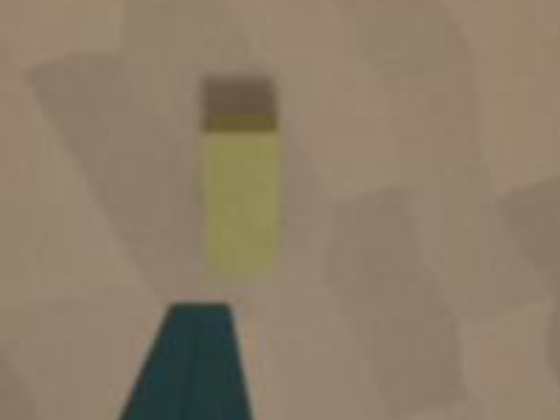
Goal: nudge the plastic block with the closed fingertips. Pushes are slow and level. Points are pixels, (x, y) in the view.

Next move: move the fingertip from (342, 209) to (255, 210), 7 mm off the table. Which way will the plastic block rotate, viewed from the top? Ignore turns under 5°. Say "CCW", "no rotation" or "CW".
CW
